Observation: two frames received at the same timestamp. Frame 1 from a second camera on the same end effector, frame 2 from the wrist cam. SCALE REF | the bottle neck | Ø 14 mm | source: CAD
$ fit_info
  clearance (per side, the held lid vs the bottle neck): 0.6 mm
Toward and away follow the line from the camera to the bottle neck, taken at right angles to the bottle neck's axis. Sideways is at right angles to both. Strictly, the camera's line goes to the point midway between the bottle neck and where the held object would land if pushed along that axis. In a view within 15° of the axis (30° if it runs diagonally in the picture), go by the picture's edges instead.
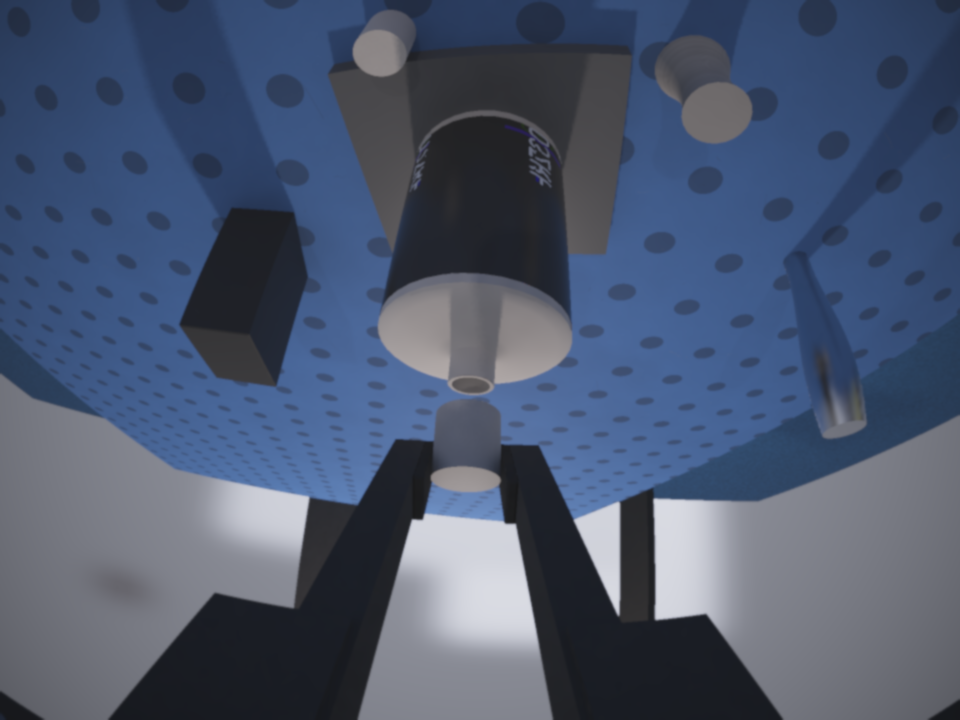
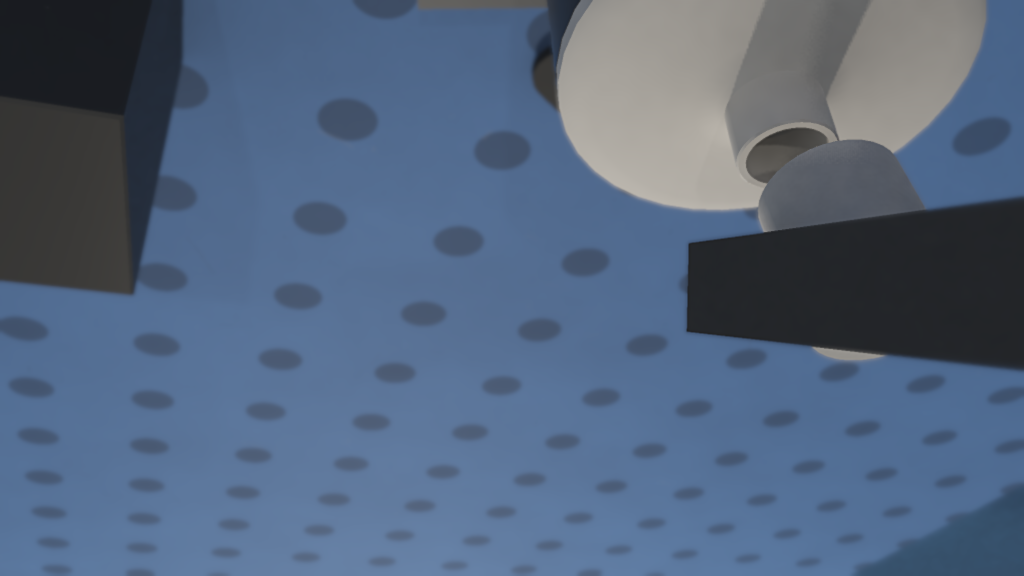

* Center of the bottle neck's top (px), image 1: (470, 385)
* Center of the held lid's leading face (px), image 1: (468, 415)
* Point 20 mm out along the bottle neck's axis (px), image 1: (465, 450)
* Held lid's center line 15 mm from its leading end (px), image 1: (466, 465)
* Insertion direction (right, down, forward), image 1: [0.06, -0.88, 0.47]
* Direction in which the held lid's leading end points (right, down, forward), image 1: [0.03, -0.81, 0.59]
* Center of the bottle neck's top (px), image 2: (787, 156)
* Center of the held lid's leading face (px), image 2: (828, 194)
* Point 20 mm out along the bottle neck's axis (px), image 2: (822, 276)
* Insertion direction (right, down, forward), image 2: [-0.06, -0.83, 0.56]
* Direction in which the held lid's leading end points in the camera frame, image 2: [-0.11, -0.74, 0.66]
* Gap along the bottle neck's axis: 12 mm
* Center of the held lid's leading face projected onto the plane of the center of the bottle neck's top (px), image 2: (807, 125)
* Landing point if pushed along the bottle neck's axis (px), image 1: (471, 376)
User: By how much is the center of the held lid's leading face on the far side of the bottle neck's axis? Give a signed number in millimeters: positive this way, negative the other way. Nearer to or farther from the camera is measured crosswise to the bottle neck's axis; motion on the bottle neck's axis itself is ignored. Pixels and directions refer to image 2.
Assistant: -5
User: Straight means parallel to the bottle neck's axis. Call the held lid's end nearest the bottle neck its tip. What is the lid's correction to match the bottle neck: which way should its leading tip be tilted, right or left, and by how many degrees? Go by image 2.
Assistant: Right, 6 degrees
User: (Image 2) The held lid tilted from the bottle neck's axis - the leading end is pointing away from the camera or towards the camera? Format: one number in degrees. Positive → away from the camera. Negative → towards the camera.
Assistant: 6
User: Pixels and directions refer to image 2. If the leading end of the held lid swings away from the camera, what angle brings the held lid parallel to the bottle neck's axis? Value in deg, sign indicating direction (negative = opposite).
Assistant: -6
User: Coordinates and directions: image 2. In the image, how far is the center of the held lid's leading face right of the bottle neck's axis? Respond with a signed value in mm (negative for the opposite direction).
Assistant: 3
